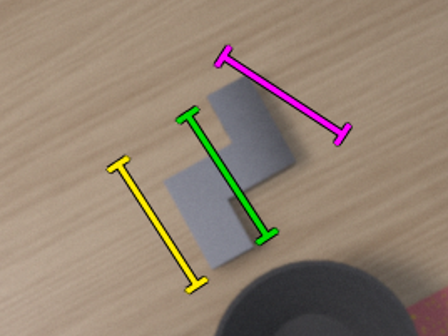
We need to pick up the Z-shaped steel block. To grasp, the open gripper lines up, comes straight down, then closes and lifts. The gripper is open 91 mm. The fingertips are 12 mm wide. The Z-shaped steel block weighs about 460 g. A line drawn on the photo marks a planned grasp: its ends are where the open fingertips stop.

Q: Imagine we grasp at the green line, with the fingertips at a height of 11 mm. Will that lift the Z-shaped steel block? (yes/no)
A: yes
